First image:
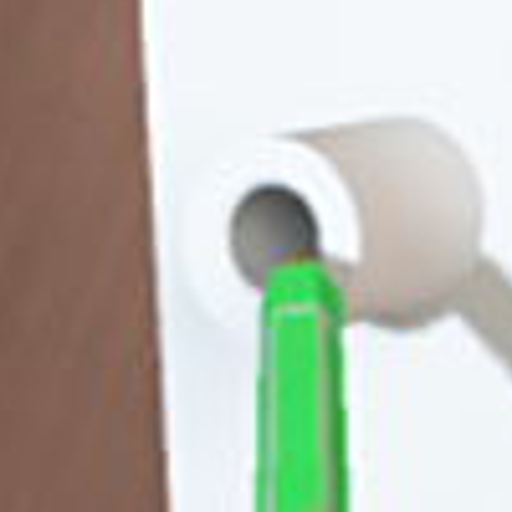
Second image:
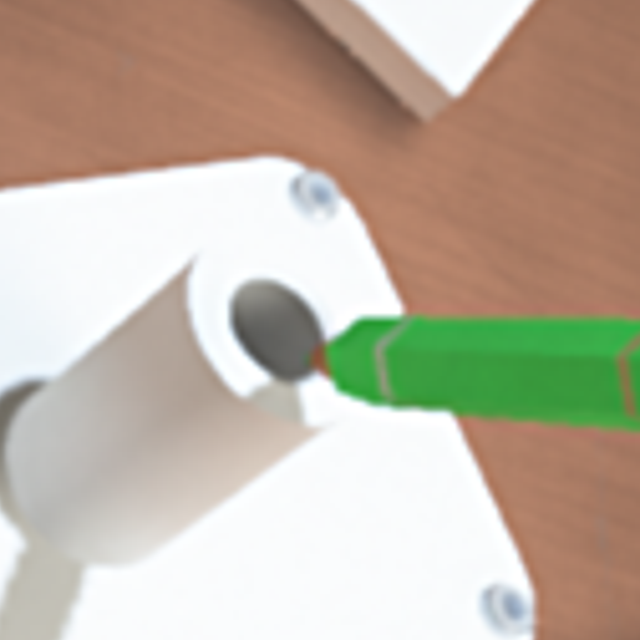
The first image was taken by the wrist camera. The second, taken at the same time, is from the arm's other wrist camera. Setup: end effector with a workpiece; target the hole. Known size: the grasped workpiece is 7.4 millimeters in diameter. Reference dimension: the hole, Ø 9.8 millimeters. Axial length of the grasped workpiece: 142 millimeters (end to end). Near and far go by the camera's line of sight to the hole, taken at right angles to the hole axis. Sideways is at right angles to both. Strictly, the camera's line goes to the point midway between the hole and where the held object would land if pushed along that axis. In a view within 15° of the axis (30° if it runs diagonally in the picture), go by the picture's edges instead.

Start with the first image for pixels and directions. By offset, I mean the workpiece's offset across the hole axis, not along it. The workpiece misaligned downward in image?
Yes
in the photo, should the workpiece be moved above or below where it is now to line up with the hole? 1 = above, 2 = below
1
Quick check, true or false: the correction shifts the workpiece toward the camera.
False
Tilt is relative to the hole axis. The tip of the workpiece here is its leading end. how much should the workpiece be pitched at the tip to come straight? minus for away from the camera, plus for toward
+22°
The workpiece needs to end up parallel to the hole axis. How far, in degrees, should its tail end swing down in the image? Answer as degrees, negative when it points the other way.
-22
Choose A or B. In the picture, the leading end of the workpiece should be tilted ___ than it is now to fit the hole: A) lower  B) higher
A
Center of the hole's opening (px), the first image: (269, 240)
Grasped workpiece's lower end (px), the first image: (300, 250)
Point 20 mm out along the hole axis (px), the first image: (166, 265)
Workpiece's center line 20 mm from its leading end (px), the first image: (300, 348)
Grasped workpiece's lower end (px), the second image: (309, 359)
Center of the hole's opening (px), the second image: (283, 324)
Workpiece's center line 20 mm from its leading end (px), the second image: (422, 364)
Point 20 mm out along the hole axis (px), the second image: (428, 208)
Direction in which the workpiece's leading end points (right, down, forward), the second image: [-0.28, 0.06, 0.96]
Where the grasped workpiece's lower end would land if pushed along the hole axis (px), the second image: (296, 369)
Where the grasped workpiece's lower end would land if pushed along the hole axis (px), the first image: (309, 248)
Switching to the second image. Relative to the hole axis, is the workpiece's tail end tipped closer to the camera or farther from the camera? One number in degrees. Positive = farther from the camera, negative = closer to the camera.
-26
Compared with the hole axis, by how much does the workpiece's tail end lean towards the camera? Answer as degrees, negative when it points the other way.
26
